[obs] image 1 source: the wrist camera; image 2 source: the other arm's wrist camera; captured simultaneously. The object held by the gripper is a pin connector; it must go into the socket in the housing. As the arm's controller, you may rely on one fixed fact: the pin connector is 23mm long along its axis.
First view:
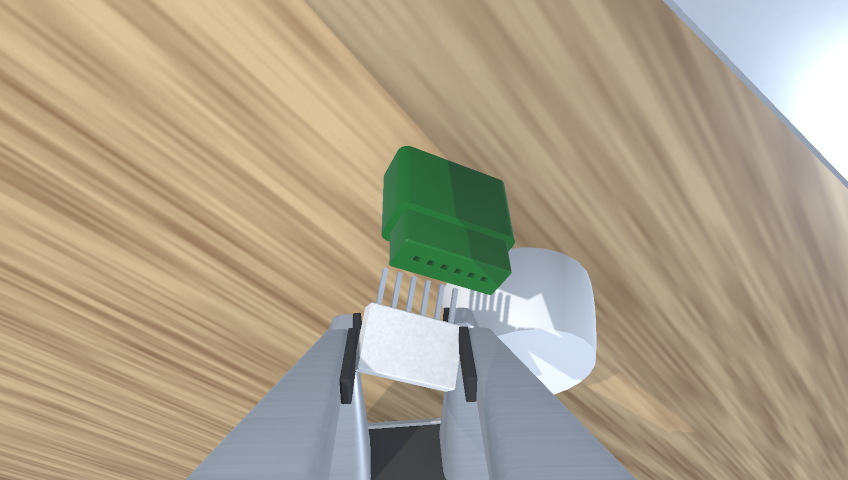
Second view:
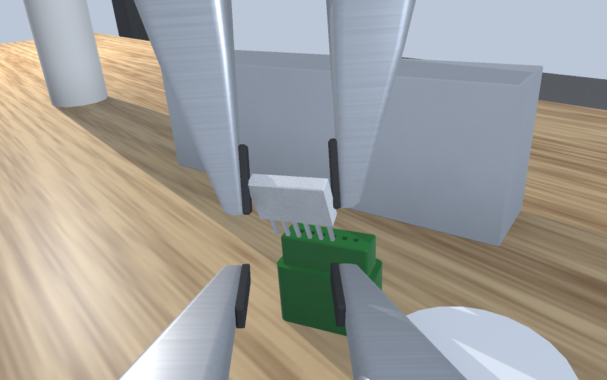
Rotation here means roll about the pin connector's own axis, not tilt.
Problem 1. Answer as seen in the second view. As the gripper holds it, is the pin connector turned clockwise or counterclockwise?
Clockwise
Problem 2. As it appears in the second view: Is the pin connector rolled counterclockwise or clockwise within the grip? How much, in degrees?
21° clockwise
